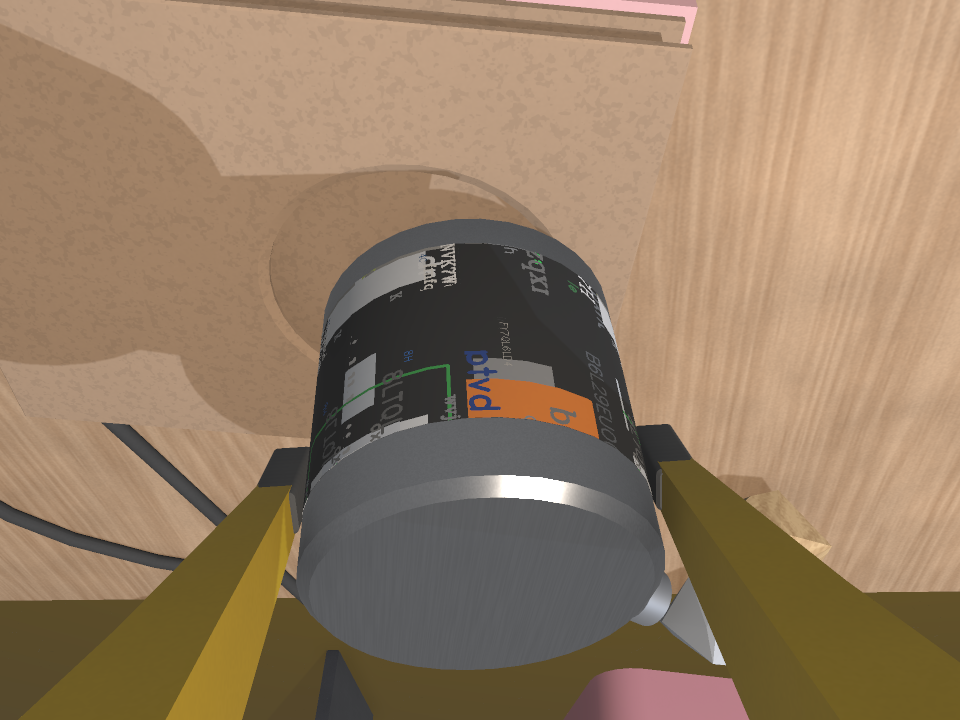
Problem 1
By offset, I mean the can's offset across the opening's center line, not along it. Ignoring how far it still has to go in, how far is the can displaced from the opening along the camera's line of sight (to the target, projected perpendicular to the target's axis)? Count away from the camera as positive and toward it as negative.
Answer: +3.2 mm
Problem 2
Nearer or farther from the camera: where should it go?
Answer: nearer
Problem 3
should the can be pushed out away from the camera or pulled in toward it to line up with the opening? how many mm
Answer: pulled in toward the camera, 3.2 mm
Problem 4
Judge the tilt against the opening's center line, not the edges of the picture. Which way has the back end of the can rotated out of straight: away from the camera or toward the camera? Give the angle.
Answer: Toward the camera, 2°
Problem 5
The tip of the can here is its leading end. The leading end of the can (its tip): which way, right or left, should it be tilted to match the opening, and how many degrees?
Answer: Right, 5°
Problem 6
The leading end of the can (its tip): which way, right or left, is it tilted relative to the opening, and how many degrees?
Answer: Left, 5°
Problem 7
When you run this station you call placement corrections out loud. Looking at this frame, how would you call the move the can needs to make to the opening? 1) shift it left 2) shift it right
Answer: 1
